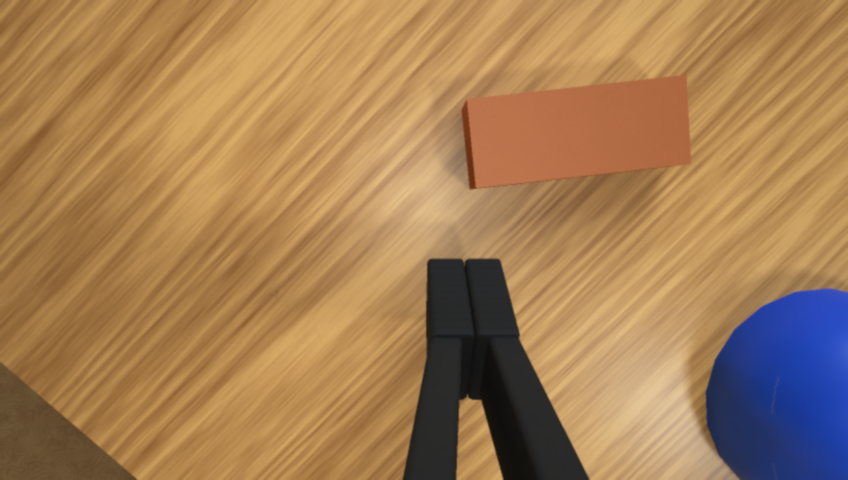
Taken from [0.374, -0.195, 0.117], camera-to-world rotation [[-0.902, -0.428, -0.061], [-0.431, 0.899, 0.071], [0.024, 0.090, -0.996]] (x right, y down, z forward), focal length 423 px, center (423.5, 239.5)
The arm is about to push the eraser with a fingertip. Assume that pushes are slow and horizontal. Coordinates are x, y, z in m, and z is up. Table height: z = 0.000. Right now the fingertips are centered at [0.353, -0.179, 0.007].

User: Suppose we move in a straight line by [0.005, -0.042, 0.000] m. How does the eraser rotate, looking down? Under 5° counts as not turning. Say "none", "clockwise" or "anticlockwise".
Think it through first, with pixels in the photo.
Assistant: The push goes from [461, 292] to [513, 137].
In the photo, it goes mostly up.
The center of mass is at [571, 135].
The push's line passes left of the center of mass.
Pushing up, left of the center of mass, turns it clockwise.
Answer: clockwise
